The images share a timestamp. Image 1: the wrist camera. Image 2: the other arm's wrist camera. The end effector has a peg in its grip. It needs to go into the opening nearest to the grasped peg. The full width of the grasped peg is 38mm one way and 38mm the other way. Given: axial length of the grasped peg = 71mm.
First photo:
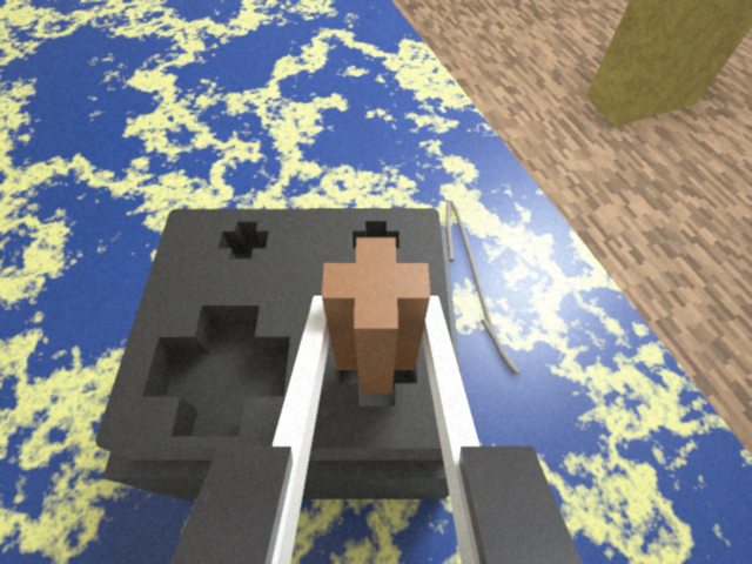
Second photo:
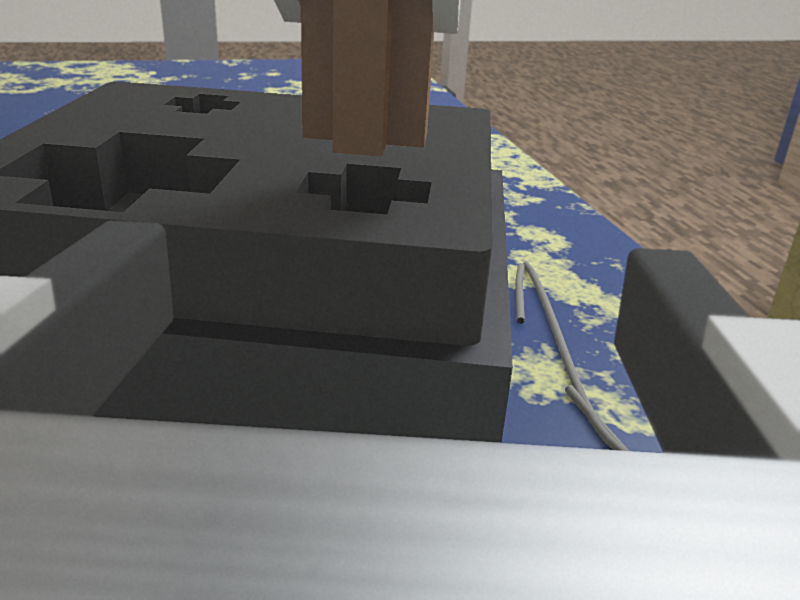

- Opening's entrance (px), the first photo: (376, 365)
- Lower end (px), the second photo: (366, 135)
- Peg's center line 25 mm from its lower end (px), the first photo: (376, 334)
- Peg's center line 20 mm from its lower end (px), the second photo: (368, 71)
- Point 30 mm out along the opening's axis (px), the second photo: (367, 96)
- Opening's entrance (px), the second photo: (365, 187)
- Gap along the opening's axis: 0.0181 m
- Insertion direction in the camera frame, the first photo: [0.00, 0.52, 0.85]
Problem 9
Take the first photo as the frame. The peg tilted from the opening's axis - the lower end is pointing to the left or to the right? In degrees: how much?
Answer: 0°
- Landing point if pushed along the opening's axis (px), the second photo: (364, 189)
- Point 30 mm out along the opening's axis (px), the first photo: (375, 342)
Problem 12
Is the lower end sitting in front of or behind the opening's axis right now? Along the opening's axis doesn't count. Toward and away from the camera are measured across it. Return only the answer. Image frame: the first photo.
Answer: In front
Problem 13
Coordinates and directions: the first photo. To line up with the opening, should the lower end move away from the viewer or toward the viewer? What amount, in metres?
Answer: Away, 0.0018 m
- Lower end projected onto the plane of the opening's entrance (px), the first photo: (376, 368)
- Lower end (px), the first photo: (376, 355)
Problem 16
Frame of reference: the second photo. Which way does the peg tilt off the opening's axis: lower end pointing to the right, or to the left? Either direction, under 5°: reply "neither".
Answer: neither
